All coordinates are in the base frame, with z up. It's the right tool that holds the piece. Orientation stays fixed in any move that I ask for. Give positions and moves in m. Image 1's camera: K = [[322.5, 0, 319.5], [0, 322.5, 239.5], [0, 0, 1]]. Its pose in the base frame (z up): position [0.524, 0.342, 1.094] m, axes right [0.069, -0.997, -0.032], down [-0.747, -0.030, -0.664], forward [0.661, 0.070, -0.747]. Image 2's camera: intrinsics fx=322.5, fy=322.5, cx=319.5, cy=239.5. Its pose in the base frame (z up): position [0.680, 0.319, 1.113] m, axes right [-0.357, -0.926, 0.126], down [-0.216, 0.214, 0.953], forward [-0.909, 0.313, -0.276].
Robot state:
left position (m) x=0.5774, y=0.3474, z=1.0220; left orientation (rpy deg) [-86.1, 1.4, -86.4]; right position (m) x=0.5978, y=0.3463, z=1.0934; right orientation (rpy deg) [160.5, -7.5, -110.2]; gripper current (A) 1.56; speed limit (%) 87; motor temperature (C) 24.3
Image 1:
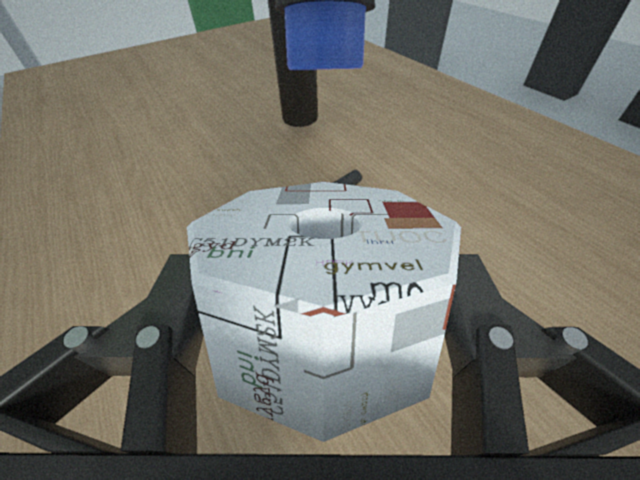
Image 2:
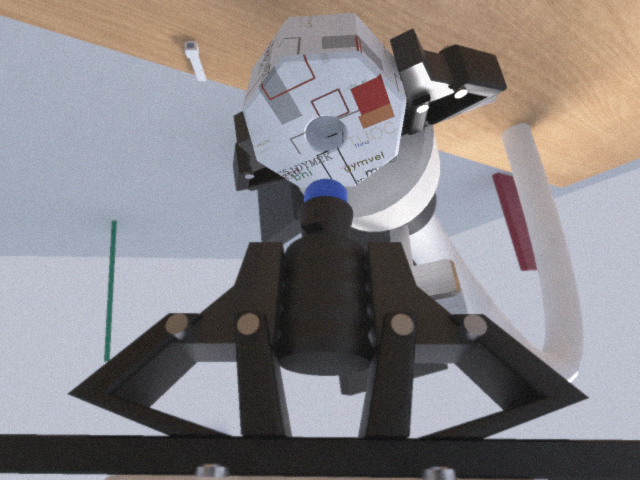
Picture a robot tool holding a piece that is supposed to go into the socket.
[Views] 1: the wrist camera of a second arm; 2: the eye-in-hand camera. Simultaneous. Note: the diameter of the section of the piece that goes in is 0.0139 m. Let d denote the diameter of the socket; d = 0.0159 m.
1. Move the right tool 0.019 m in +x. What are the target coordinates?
x=0.6168, y=0.3463, z=1.0934
